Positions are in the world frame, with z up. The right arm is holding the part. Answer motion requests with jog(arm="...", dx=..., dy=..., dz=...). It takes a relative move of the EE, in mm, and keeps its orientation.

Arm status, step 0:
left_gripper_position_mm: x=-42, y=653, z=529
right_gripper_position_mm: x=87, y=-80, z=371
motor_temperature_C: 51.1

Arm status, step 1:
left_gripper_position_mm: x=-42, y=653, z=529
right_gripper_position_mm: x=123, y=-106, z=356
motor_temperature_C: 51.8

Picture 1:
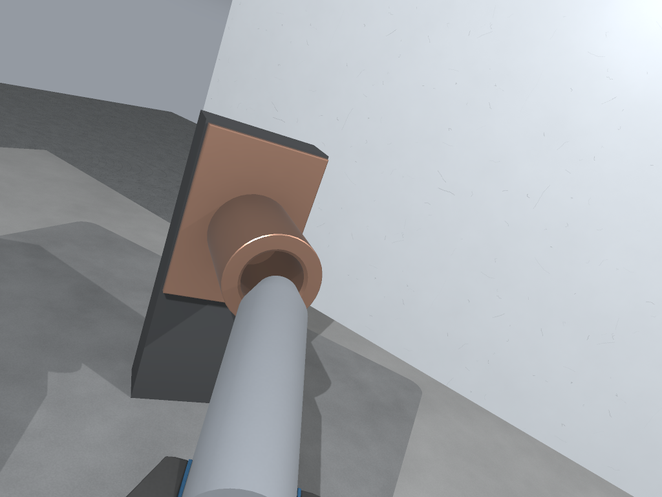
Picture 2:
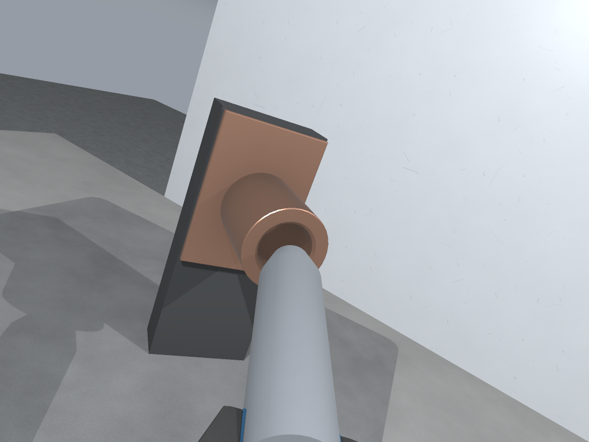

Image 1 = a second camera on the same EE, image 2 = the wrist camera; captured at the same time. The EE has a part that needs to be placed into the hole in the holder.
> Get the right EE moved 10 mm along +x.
jog(arm="right", dx=10, dy=0, dz=0)
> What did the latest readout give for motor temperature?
51.8 C
